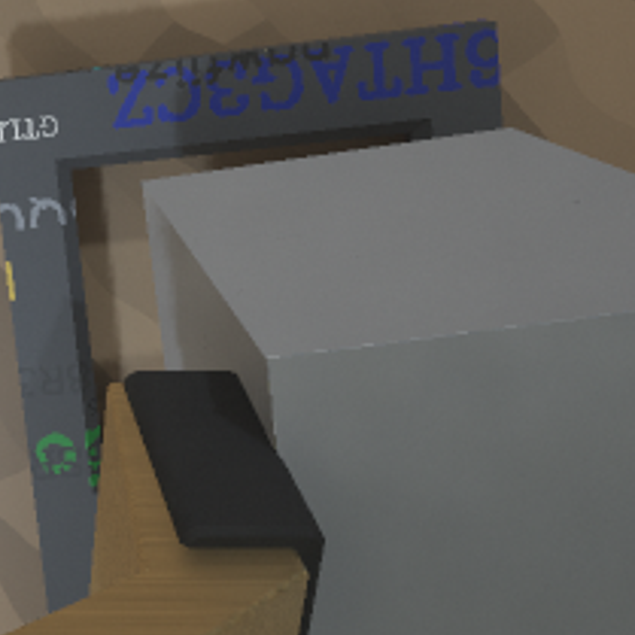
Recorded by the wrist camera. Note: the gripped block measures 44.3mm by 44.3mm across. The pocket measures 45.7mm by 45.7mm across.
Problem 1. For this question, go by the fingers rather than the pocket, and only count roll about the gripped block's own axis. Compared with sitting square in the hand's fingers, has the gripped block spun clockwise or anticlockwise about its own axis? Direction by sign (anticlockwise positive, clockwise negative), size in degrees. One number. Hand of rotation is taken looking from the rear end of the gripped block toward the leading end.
10
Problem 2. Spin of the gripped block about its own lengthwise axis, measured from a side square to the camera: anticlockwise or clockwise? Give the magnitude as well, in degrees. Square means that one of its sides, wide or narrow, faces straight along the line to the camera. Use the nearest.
35 deg clockwise
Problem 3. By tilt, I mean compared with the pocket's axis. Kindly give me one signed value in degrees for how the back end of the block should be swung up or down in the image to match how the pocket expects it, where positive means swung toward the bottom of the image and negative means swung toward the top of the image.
-2°
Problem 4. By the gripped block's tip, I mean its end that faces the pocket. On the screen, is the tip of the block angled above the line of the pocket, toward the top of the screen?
Yes
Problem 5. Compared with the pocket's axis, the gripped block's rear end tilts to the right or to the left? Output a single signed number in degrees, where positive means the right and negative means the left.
4
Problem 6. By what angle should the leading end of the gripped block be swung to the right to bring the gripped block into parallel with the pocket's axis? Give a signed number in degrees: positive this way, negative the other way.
4
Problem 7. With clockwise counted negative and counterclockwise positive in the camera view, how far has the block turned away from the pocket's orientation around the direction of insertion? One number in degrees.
+2°
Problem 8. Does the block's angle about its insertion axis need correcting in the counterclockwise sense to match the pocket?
No.
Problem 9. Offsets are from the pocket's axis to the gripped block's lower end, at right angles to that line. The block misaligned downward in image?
No
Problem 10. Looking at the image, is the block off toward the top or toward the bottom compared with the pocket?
It's off toward the top of the image.
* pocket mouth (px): (254, 314)
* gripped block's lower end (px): (339, 324)
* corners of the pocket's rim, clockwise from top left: (71, 171), (416, 134), (439, 458), (105, 480)
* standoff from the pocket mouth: 13.5 mm
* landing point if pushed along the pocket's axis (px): (314, 294)
